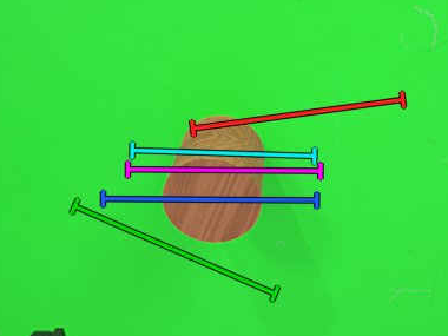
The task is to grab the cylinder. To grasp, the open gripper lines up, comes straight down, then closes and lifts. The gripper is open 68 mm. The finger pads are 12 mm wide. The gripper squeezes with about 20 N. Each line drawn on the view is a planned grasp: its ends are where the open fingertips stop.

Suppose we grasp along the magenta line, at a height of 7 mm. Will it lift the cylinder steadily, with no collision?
Yes.
